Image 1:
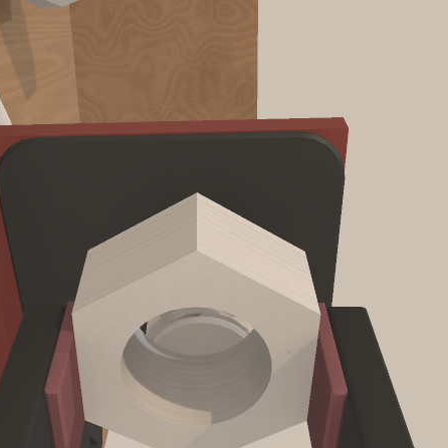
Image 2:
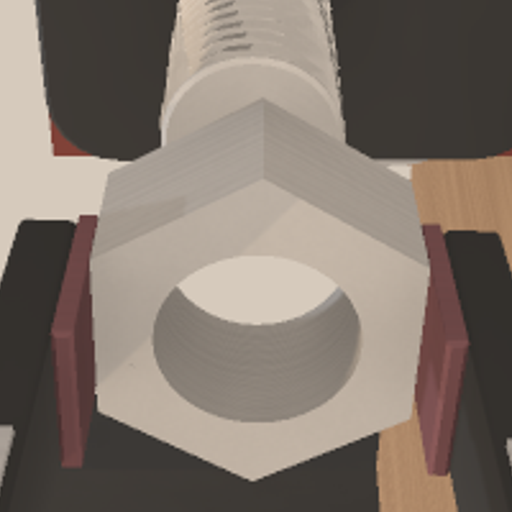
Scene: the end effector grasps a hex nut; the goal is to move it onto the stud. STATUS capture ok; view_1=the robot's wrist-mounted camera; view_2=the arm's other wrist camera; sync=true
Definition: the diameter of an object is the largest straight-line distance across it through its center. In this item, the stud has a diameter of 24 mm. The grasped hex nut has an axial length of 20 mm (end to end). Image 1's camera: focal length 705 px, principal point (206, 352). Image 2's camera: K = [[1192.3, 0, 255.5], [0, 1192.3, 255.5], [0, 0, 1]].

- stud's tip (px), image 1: (201, 367)
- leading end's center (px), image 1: (196, 302)
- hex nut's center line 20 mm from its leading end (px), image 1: (196, 368)
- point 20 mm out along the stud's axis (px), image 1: (202, 436)
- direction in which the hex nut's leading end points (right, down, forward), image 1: [-0.01, -0.60, 0.80]
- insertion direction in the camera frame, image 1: [-0.01, -0.60, 0.80]
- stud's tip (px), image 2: (252, 144)
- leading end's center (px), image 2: (257, 249)
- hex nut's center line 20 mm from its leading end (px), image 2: (257, 341)
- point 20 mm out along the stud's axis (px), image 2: (251, 228)
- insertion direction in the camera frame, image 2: [0.00, -0.55, 0.84]
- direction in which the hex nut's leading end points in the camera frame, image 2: [0.00, -0.55, 0.84]
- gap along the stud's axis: 0.2 mm
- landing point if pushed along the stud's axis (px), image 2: (257, 248)
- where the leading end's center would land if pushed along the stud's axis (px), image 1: (196, 302)
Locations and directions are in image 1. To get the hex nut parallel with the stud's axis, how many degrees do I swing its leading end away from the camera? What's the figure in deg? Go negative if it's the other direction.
0.0
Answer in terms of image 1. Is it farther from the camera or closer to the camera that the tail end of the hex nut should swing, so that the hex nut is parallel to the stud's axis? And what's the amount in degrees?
0.0°
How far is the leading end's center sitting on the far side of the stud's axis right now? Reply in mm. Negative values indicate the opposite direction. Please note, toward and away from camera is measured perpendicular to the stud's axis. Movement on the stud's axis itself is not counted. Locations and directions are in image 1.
-15.5
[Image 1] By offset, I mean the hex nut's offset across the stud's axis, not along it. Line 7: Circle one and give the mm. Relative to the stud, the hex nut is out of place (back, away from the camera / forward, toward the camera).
Forward, toward the camera, 15.5 mm
